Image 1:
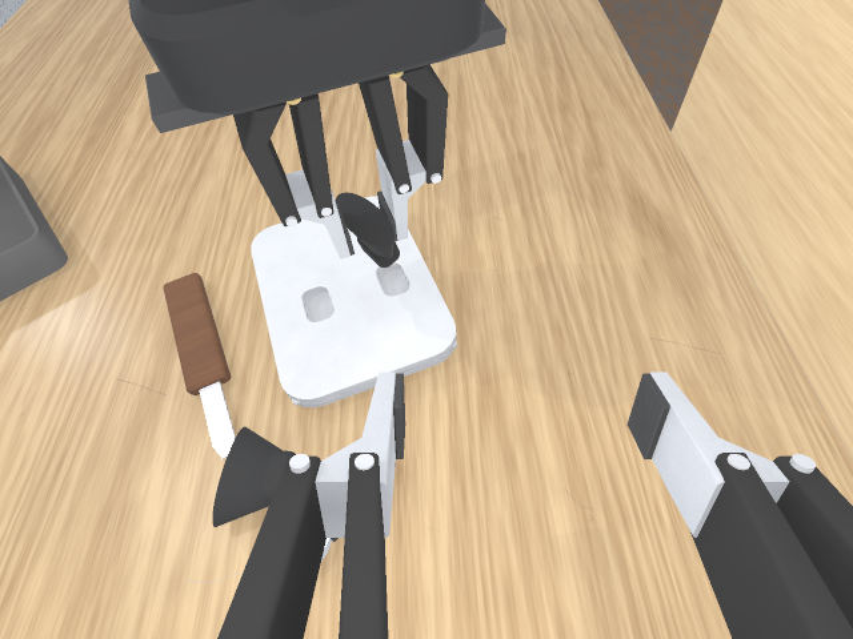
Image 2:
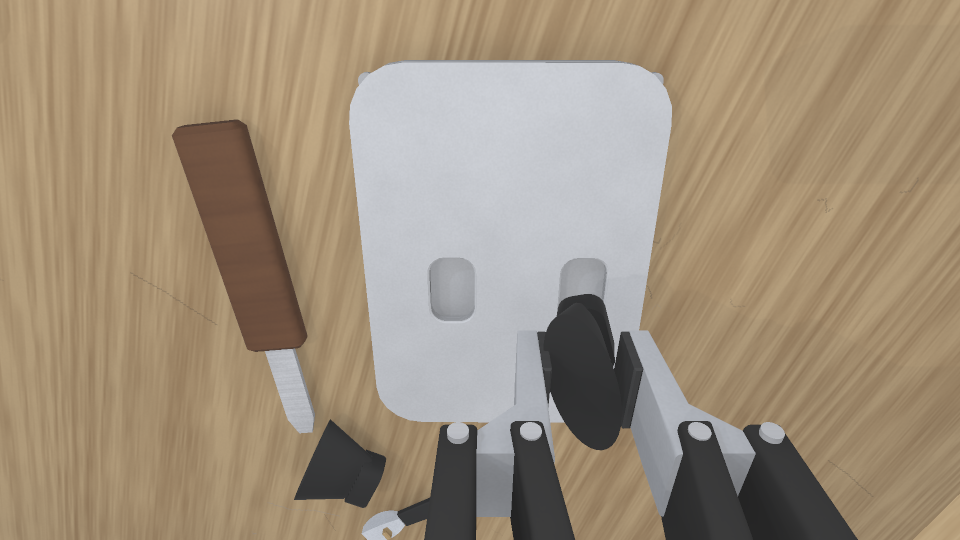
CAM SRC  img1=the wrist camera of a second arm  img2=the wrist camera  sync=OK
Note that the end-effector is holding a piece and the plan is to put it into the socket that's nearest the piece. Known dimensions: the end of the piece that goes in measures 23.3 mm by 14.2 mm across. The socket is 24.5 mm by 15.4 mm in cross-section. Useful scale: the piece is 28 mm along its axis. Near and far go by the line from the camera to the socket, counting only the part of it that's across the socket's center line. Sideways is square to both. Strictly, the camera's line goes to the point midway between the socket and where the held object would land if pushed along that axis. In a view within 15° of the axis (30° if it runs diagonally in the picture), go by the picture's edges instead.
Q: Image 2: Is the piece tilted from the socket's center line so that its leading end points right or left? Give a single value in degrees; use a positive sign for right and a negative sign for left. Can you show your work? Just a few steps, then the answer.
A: Leading end at [586, 325]
20 mm back along its center line: [584, 366]
If it were straight, that would be at [599, 363]
The difference has a component of 15.1 px left
At about 3.69 px/mm, that's 15.1 / 3.69 = 4.1 mm
Its rear end leans asin(4.1 / 20) = 12° that way, so its leading end points right
Answer: 12

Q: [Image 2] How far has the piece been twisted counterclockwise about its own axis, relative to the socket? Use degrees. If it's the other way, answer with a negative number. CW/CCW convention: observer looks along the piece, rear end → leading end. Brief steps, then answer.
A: Across its leading end, its midline runs from [564, 328] to [608, 322]
Matched to the socket, that would run from [564, 323] to [608, 327]
So it's rolled about 18° counterclockwise
Answer: 18

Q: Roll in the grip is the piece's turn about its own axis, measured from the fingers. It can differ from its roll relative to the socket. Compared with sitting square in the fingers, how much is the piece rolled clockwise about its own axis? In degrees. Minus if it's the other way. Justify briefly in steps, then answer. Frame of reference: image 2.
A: Across its leading end, its midline runs from [564, 328] to [608, 322]
Square in the fingers, that would run from [564, 322] to [608, 328]
So it's rolled about 18° counterclockwise
Answer: -18

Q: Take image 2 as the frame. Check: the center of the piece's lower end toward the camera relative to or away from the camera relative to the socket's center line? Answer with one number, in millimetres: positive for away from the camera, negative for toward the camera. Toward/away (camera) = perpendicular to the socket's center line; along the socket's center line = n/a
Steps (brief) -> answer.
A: Image 2: leading end at [586, 325], socket at [582, 292]
Image 1: leading end at [381, 251], socket at [392, 278]
Let g be the gap along the axis, d the offset away from image 2's camera, and s the offset to the right in image 2
s ≈ -2.4 mm
In image 2 it looks 10.0 mm out along the axis: 0.5 g + 0.87 d + 0.01 s = 10.0
In image 1 it looks 15.3 mm out along the axis: 0.65 g - 0.65 d + 0.39 s = 15.3
Solving: g = 23.2 mm, d = -1.8 mm
Answer: -1.8
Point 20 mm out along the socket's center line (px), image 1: [387, 254]
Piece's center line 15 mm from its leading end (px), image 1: [372, 234]
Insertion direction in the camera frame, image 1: [0.07, 0.55, 0.83]
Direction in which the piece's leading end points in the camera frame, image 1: [0.22, 0.43, 0.88]
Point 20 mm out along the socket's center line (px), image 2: [593, 322]
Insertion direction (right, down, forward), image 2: [0.01, -0.45, 0.89]
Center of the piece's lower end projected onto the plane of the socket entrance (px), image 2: [574, 290]
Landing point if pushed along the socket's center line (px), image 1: [387, 278]

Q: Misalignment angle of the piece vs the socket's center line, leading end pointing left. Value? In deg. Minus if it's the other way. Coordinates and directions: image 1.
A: -10

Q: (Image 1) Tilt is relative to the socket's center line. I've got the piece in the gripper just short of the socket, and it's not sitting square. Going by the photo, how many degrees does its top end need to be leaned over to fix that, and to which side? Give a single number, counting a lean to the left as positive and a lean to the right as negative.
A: -10°
